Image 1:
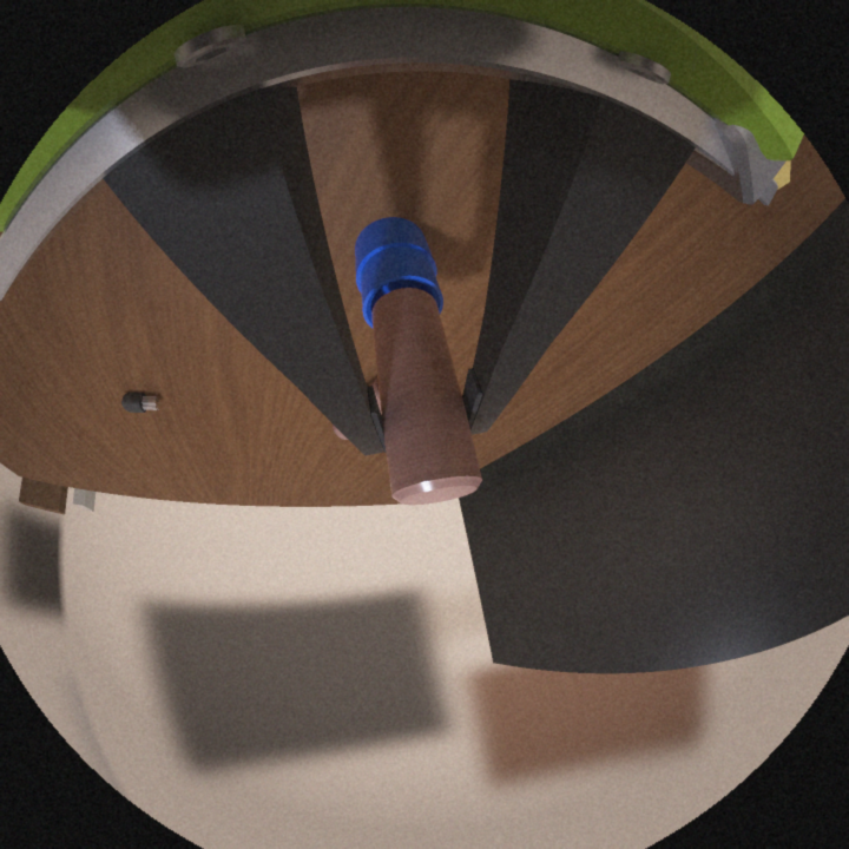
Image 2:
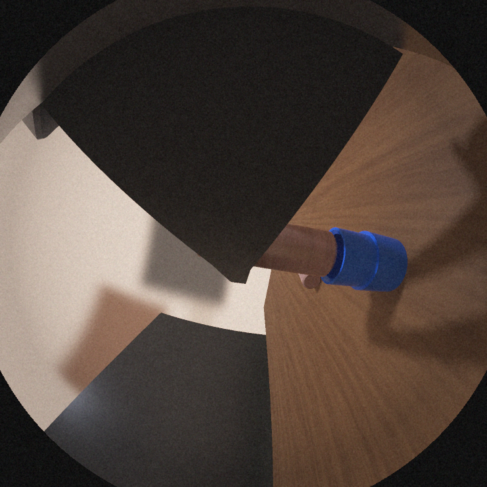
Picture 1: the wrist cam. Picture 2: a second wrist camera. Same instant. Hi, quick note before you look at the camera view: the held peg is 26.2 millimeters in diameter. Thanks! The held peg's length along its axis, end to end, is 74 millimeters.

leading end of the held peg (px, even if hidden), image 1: (404, 309)
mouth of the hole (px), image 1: (403, 308)
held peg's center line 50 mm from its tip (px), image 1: (424, 421)
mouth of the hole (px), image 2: (330, 255)
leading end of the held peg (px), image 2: (328, 254)
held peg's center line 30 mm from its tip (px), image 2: (278, 246)
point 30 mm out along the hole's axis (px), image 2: (281, 248)
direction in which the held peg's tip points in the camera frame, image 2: [0.98, 0.16, -0.07]
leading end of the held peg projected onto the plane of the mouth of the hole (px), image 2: (331, 255)
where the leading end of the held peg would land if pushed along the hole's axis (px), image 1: (403, 306)
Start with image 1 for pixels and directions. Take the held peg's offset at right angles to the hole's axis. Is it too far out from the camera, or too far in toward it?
Too far in toward the camera, 1 mm.
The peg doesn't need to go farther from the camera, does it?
Yes, it does.
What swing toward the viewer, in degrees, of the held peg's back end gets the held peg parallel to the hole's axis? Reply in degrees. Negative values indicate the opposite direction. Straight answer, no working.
1
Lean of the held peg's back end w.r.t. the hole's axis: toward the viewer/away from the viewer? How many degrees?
away, 1°
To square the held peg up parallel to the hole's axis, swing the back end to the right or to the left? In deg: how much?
right, 1°
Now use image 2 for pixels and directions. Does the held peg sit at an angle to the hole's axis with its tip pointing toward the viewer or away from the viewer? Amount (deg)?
toward, 1°
